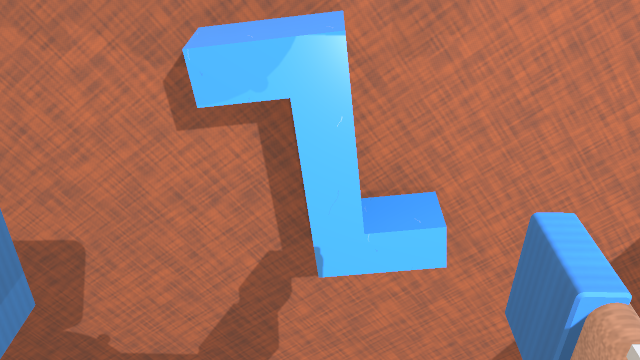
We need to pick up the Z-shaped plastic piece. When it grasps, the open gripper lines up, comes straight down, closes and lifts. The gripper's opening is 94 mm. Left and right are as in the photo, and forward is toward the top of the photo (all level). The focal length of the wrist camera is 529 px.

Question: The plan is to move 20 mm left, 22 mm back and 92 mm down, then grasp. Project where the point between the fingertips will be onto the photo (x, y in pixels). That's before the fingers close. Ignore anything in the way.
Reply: [239, 141]

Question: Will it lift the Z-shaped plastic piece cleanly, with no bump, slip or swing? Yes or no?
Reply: Yes
